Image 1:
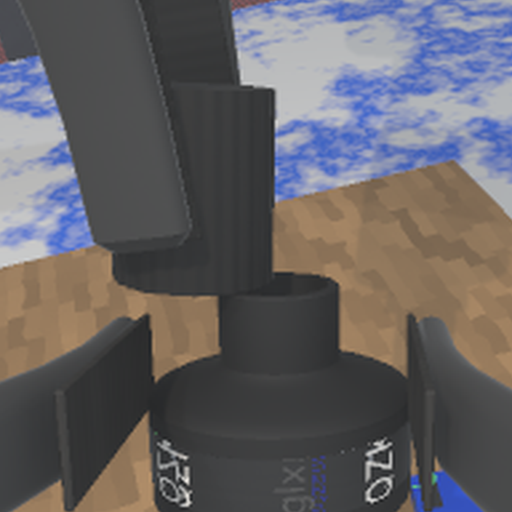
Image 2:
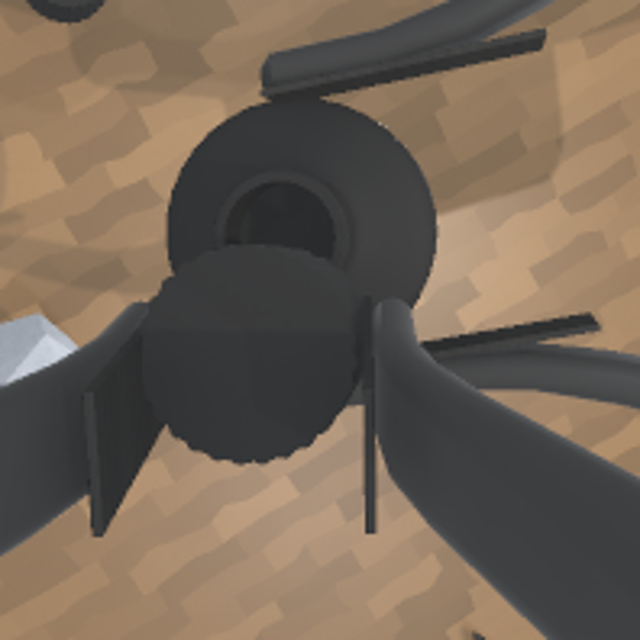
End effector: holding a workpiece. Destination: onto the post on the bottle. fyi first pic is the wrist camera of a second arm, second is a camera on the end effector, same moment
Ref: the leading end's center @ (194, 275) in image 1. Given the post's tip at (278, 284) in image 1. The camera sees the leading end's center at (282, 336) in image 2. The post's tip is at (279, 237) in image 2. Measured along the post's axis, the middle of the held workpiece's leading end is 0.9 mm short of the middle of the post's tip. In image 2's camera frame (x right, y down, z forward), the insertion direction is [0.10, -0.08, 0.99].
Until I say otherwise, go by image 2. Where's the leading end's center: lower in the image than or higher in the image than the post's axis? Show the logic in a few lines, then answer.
Leading end at (282, 336), post at (279, 237)
Gap along the axis ≈ 0.9 mm
Pushed straight on, it lands at (283, 335)
Its miss has a component of 97.8 px down in the image
Scale that way ≈ 7.23 px/mm
Offset = 97.8 / 7.23 = 13.5 mm
=> lower
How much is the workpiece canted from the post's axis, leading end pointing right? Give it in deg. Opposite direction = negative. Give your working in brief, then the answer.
Leading end at (282, 336)
20 mm back along its center line: (258, 348)
If it were straight, that would be at (253, 357)
The difference has a component of 5.1 px right
At about 8.36 px/mm, that's 5.1 / 8.36 = 0.6 mm
Its tail end leans asin(0.6 / 20) = 2° that way, so its leading end points left
=> -2
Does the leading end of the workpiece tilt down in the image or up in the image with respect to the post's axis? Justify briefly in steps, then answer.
Leading end at (282, 336)
20 mm back along its center line: (258, 348)
If it were straight, that would be at (253, 357)
The difference has a component of 8.7 px up in the image
At about 8.37 px/mm, that's 8.7 / 8.37 = 1.0 mm
Its tail end leans asin(1.0 / 20) = 3° that way, so its leading end points down in the image
=> down
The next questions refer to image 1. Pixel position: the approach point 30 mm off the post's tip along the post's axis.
(273, 82)
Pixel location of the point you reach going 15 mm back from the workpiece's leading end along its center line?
(193, 179)
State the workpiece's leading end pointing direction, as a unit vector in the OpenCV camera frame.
[-0.05, 0.95, 0.29]
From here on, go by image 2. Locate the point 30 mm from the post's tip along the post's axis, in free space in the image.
(231, 246)
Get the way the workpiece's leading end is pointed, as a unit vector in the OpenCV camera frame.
[0.07, -0.03, 1.00]
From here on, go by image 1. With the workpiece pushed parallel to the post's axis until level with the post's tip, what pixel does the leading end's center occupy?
(194, 281)
